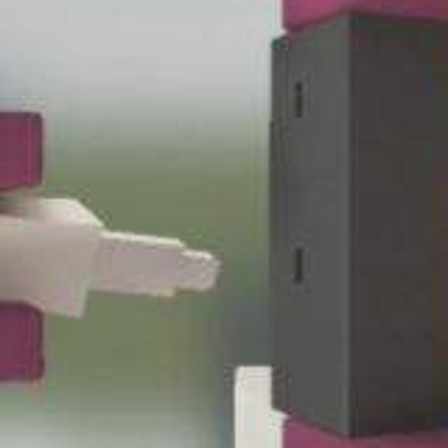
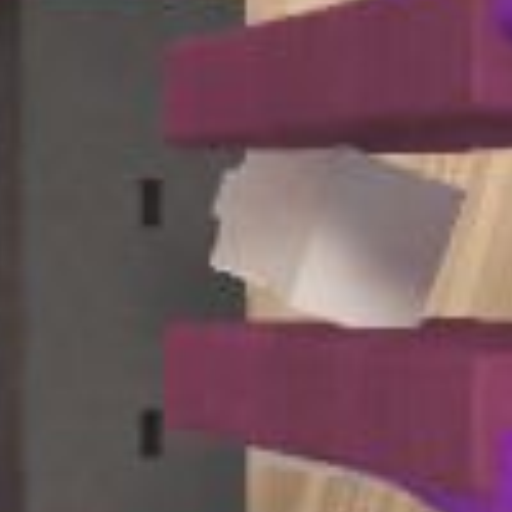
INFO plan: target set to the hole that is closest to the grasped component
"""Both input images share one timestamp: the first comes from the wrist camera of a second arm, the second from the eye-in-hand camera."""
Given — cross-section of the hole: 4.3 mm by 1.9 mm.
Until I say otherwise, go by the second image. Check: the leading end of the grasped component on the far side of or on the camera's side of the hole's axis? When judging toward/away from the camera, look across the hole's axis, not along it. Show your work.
The second image: tip at (226, 194), hole at (150, 203)
The first image: tip at (213, 272), hole at (299, 266)
Let g be the gap along the axis, d the offset away from the second image's camera, and s the offset downward in the second image
s ≈ -0.5 mm
In the second image it looks 6.3 mm out along the axis: 0.39 g + 0.92 d = 6.3
In the first image it looks 10.2 mm out along the axis: 0.91 g + 0.42 d = 10.2
Solving: g = 10.0 mm, d = 2.6 mm
Final answer: Far side
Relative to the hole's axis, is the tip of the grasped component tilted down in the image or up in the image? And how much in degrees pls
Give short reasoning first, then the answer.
Tip at (226, 194)
30 mm back along its center line: (340, 234)
If it were straight, that would be at (410, 184)
The difference has a component of 46.0 px down in the image
At about 14.6 px/mm, that's 46.0 / 14.6 = 3.2 mm
Its tail end leans asin(3.2 / 30) = 6° that way, so its tip points up in the image
Final answer: 6° up
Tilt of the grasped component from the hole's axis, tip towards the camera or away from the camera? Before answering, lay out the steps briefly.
Tip at (226, 194)
30 mm back along its center line: (340, 234)
If it were straight, that would be at (410, 184)
The difference has a component of 67.2 px towards the camera
At about 12.69 px/mm, that's 67.2 / 12.69 = 5.3 mm
Its tail end leans asin(5.3 / 30) = 10° that way, so its tip points away from the camera
Final answer: Away
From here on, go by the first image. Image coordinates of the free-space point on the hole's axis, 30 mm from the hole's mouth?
(53, 270)
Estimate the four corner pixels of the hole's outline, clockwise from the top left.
(295, 248), (302, 249), (302, 284), (295, 284)
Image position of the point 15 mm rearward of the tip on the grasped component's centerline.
(99, 260)
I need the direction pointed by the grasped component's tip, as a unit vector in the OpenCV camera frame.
[0.79, 0.11, 0.60]
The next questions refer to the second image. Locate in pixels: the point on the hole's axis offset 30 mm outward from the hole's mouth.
(309, 195)
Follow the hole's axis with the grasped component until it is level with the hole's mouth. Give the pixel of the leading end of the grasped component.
(177, 196)
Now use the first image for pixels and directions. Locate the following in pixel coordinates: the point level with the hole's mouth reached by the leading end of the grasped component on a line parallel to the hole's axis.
(290, 270)
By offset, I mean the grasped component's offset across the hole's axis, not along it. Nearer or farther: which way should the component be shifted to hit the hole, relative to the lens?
Nearer
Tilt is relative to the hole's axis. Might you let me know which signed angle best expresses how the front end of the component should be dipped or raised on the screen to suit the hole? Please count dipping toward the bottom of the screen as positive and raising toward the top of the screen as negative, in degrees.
-6°
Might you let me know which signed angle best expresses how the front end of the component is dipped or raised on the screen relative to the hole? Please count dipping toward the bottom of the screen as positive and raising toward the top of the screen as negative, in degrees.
+6°
